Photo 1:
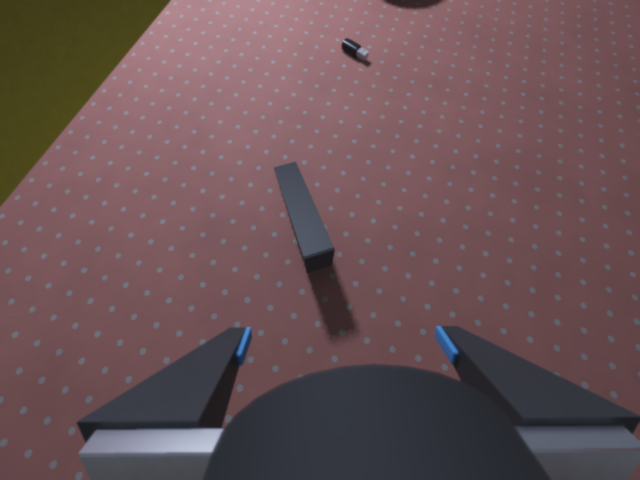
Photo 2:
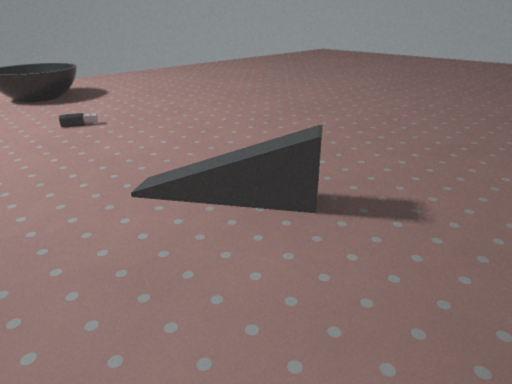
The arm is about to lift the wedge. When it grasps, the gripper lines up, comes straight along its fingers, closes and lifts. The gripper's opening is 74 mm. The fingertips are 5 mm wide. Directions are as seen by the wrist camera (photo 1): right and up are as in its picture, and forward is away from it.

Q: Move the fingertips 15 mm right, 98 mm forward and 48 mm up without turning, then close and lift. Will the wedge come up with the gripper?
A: No
